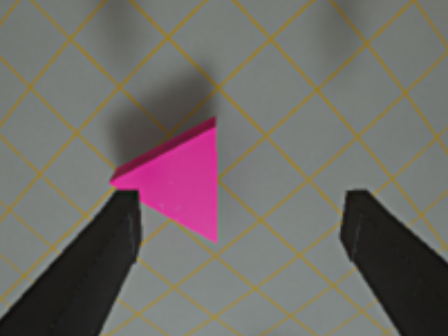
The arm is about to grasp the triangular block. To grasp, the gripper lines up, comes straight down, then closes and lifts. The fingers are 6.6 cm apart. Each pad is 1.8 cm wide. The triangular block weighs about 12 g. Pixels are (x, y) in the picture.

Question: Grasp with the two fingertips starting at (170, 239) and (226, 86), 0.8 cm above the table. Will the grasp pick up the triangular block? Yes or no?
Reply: Yes
